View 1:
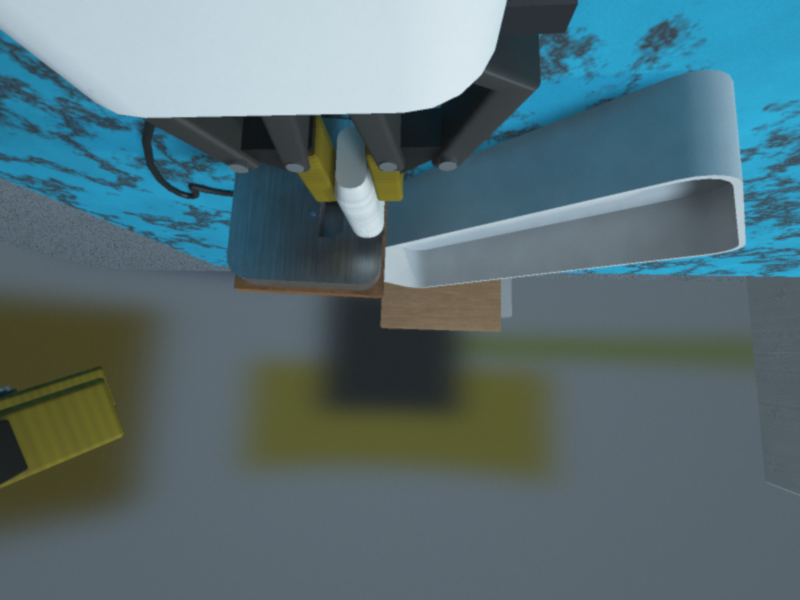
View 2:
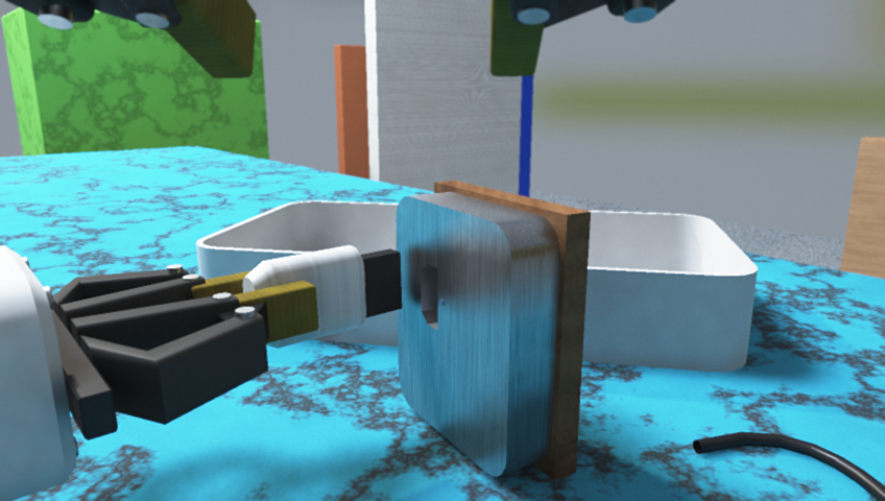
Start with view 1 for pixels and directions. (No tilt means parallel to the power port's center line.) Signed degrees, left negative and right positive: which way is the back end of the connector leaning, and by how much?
-7°
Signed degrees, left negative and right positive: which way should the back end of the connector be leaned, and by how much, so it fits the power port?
+7°
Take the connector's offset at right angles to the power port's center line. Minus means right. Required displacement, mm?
17 mm
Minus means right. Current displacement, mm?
-17 mm
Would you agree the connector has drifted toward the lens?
Yes
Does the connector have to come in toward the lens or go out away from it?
out
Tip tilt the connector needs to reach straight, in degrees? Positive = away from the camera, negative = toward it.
+2°
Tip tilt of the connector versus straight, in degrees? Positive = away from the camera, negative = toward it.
-2°
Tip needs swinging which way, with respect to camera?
Away from the camera.
